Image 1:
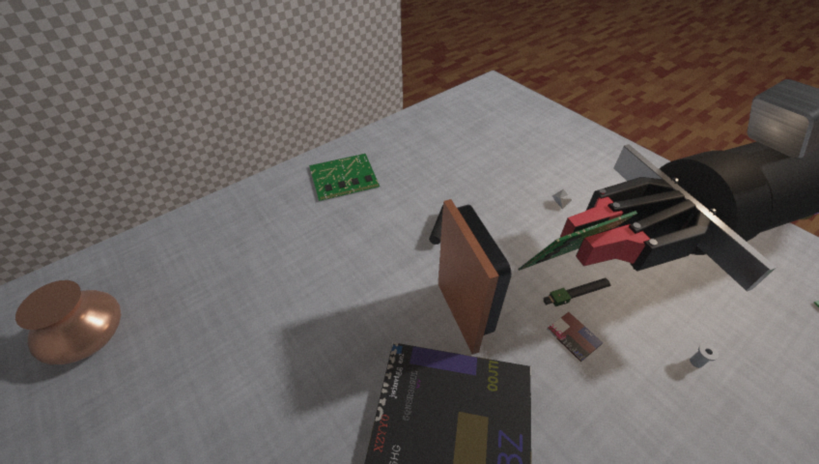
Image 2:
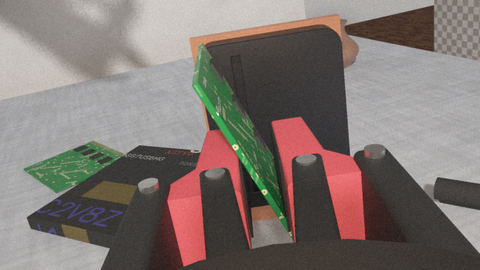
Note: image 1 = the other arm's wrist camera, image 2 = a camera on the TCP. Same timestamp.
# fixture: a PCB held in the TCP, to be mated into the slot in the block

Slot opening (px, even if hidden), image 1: x=491, y=285
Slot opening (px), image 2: x=246, y=128
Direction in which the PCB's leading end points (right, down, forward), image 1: [-0.93, 0.30, -0.22]
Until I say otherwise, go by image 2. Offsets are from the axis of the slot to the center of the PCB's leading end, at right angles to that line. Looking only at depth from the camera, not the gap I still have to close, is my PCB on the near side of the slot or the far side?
It's on the near side.
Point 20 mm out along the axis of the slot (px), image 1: x=517, y=276
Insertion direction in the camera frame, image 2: [-0.03, -0.36, 0.93]
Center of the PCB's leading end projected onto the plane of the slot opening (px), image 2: x=243, y=93
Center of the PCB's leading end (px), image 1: x=535, y=256
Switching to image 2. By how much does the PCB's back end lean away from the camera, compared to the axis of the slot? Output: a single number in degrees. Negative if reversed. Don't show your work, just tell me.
-1.2
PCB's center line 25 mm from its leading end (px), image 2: x=252, y=141
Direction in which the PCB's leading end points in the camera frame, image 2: [-0.06, -0.34, 0.94]
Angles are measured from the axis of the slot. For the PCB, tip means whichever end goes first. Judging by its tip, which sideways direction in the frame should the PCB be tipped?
Right
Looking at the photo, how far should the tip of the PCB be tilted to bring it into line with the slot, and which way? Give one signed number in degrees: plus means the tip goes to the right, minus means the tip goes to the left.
1.9°
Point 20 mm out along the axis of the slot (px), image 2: x=248, y=146
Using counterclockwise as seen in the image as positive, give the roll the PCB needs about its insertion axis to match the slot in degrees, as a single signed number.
-21.7
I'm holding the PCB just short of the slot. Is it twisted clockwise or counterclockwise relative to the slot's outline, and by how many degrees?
Counterclockwise, 21.7 degrees.
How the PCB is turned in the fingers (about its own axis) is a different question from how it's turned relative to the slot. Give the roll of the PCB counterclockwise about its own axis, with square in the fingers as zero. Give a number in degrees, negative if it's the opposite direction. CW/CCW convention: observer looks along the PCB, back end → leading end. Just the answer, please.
21.7
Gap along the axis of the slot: 30.0 mm
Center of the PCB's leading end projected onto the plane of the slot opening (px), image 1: x=493, y=269
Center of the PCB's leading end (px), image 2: x=246, y=117
